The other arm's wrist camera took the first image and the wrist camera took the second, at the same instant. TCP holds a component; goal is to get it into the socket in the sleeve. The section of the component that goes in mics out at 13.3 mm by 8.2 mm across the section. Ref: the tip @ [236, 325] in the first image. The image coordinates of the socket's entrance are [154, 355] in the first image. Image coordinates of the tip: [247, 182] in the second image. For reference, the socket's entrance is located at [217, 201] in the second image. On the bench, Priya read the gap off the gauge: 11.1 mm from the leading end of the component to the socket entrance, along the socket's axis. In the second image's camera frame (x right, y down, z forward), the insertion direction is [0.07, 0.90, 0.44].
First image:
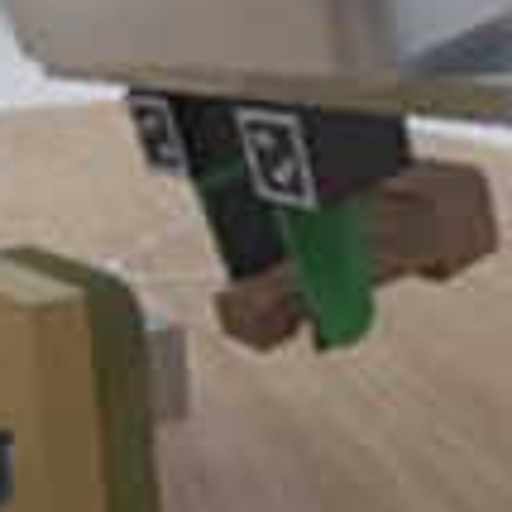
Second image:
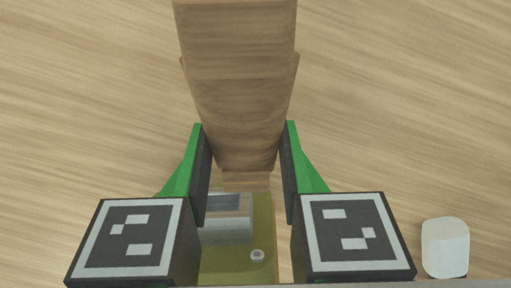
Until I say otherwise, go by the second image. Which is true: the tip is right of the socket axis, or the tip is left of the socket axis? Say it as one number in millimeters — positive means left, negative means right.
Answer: -10.1
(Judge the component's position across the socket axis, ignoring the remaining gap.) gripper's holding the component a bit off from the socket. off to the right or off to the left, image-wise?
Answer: to the right
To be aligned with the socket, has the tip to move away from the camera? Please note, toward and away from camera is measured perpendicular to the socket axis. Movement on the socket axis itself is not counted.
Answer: yes
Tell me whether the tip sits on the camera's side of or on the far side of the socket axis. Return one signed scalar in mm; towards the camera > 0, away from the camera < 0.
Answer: 7.5
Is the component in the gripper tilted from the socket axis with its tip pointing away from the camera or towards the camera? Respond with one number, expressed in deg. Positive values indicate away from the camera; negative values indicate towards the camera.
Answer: 15
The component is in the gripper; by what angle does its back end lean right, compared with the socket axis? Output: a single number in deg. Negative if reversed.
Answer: 0
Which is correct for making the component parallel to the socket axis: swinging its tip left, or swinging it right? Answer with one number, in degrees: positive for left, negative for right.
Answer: 0
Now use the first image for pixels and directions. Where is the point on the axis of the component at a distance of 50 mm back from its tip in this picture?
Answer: [435, 213]
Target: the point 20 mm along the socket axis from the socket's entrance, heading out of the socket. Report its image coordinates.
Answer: [241, 331]
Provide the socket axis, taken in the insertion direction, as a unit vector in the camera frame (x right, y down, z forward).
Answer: [-0.84, 0.18, -0.51]
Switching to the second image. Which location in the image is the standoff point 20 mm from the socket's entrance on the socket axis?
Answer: [210, 149]
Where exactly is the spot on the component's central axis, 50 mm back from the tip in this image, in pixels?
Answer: [237, 13]
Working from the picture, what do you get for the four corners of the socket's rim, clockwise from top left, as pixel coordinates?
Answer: [199, 194], [239, 192], [237, 209], [194, 211]
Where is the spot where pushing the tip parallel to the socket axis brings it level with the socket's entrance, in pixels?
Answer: [249, 211]
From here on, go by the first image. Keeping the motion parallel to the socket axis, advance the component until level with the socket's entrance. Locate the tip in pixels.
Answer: [185, 339]
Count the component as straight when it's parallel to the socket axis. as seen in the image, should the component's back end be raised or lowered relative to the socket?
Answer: it should be lowered.
